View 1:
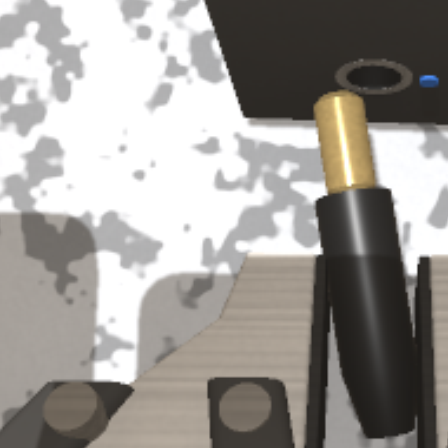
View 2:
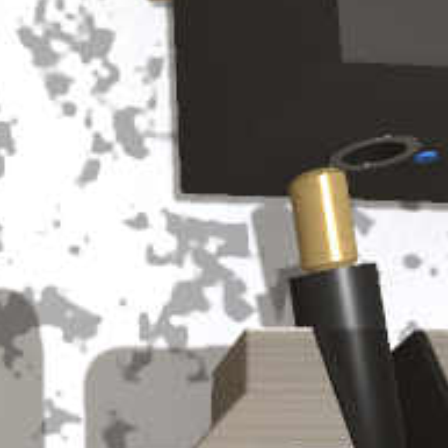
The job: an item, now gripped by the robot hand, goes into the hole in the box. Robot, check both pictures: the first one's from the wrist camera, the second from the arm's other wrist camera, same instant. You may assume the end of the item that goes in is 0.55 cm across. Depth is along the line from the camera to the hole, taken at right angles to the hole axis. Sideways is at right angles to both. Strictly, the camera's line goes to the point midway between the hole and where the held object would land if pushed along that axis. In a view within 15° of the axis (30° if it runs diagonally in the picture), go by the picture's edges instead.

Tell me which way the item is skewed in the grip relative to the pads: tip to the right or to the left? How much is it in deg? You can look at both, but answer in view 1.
9 degrees left

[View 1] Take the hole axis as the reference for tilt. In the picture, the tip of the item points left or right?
left

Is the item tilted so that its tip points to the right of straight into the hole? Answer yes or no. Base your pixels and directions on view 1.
no
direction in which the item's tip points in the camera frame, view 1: [-0.15, -0.99, 0.01]
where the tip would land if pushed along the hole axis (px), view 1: (337, 92)

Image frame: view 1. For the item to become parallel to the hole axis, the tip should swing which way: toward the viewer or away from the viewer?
away

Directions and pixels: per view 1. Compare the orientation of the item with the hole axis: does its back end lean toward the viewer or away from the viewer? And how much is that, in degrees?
6 degrees away
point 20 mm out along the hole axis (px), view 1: (372, 267)
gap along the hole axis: 0.5 mm
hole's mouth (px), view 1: (374, 77)
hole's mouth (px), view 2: (373, 153)

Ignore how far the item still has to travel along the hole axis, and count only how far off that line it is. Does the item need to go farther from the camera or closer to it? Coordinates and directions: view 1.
Closer to the camera, by 3.9 mm.

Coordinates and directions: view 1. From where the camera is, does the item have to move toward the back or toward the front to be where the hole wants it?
front

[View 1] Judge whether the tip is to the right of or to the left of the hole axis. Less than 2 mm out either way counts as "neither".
left

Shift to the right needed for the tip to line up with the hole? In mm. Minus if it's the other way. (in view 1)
3.9
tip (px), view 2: (315, 173)
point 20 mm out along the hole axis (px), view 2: (387, 341)
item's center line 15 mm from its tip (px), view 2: (336, 307)
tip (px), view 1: (337, 97)
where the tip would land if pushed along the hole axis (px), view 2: (314, 168)
